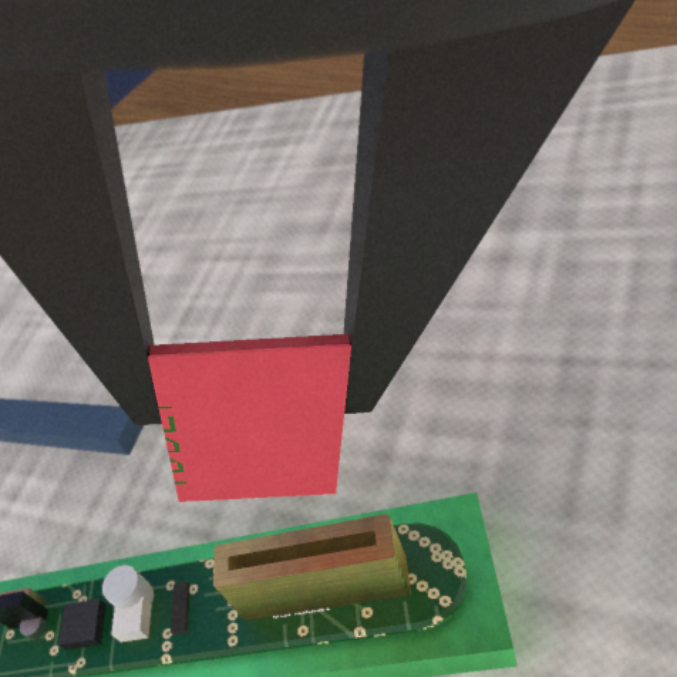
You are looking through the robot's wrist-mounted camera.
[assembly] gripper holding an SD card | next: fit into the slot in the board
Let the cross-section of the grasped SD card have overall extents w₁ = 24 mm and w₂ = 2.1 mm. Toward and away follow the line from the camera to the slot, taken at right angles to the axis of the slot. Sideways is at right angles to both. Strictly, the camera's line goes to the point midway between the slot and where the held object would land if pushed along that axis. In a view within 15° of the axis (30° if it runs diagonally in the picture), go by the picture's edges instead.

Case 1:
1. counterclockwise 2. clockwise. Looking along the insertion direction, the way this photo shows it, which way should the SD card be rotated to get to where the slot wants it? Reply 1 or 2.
2

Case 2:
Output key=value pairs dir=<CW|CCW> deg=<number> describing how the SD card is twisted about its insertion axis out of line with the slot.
dir=CCW deg=2

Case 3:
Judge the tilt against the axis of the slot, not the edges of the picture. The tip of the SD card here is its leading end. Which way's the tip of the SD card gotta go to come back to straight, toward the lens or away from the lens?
Toward

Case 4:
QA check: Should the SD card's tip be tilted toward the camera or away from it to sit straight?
The tip should be tilted 8° toward the camera.

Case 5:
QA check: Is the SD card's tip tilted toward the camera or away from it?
The tip is tilted 8° away from the camera.

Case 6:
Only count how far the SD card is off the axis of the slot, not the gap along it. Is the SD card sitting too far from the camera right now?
Yes

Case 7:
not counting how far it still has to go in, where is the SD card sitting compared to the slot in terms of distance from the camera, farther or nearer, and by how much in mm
farther, 5.7 mm

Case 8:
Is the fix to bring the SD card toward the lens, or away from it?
Toward the lens, 5.7 mm.

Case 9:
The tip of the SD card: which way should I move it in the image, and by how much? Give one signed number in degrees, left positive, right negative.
-16°

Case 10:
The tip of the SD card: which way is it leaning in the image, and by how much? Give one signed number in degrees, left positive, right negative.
16°

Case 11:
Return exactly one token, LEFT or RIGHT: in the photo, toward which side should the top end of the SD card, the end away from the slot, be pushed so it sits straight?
LEFT

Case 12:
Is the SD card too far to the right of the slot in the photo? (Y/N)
N

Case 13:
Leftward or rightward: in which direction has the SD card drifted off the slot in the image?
Leftward
